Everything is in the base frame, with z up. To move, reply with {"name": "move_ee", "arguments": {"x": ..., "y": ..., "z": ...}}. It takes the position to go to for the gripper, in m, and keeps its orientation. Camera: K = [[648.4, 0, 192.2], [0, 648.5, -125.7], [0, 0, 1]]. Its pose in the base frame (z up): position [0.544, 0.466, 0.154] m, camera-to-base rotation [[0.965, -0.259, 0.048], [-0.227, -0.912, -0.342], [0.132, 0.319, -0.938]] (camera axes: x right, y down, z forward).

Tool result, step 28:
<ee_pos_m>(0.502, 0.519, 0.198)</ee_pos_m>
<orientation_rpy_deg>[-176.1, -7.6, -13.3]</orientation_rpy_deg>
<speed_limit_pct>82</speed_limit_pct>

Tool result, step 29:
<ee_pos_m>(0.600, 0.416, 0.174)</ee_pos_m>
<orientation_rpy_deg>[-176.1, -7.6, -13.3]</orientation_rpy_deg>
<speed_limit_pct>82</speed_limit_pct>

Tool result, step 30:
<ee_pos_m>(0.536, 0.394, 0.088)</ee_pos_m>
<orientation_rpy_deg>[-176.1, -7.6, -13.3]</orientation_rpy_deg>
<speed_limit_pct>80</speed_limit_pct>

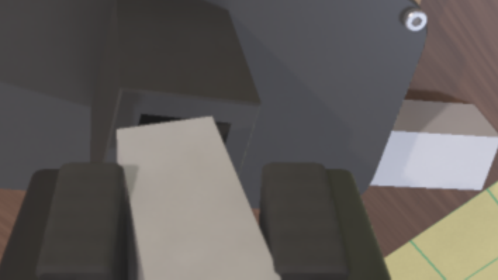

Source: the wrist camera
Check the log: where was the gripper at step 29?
(0.600, 0.416, 0.174)
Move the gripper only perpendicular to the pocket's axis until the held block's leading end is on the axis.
{"name": "move_ee", "arguments": {"x": 0.536, "y": 0.386, "z": 0.088}}
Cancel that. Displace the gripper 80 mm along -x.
{"name": "move_ee", "arguments": {"x": 0.456, "y": 0.394, "z": 0.088}}
